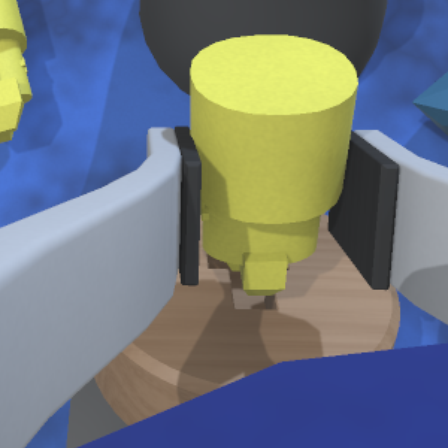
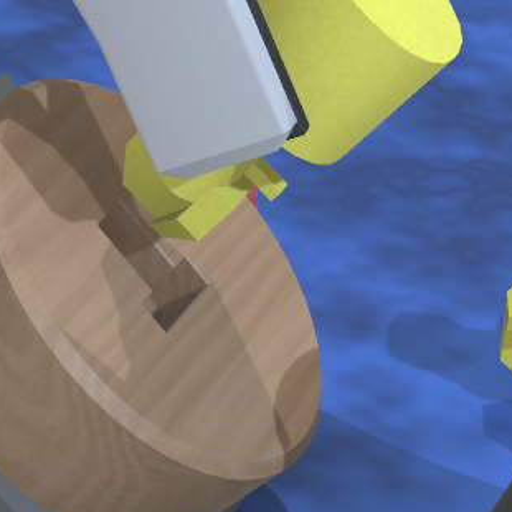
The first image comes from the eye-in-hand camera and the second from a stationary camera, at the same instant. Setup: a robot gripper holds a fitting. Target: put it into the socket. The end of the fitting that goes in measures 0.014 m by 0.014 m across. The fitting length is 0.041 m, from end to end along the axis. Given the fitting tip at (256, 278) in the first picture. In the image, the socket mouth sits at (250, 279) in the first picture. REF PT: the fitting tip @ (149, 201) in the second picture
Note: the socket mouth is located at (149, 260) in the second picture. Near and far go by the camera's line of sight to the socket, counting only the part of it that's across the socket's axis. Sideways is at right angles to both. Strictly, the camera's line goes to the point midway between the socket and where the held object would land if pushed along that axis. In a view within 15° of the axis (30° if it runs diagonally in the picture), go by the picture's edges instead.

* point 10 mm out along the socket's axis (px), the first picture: (255, 236)
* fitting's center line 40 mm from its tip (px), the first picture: (271, 79)
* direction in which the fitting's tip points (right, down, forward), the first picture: [0.07, 0.83, 0.55]
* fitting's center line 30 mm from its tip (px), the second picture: (320, 45)
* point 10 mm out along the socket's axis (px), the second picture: (206, 217)
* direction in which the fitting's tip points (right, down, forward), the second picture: [-0.65, 0.56, 0.51]
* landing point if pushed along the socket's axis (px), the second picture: (120, 224)
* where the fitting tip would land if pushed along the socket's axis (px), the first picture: (253, 301)
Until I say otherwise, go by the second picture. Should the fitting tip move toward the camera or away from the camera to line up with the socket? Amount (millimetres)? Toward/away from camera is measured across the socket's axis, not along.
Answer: away, 0.2 mm
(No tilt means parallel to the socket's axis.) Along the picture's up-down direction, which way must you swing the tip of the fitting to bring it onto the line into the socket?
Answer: Upward
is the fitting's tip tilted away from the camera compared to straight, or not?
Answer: no
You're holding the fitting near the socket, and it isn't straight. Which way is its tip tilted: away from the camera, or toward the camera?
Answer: toward
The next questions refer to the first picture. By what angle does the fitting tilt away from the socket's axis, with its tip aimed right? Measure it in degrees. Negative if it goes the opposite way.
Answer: 2
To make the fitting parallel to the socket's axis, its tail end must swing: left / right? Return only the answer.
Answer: right
